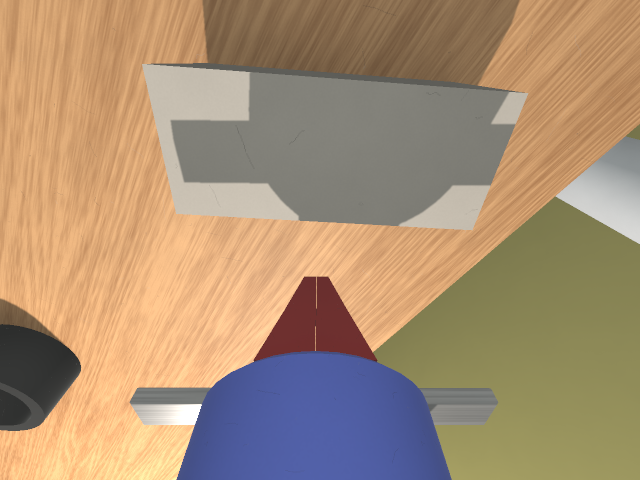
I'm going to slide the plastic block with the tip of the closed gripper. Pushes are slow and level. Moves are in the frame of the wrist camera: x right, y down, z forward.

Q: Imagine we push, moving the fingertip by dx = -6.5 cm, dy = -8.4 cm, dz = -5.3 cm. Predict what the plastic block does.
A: It slides, and turns clockwise by about 35° (seen from above).

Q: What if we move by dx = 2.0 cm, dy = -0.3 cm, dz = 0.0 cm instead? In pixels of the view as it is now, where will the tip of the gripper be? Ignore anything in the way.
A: (351, 281)

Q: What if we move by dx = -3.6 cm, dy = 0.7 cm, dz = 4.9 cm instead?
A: (269, 284)

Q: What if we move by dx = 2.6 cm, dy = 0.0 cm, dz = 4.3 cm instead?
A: (353, 276)

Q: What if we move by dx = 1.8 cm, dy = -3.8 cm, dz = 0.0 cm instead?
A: (347, 220)
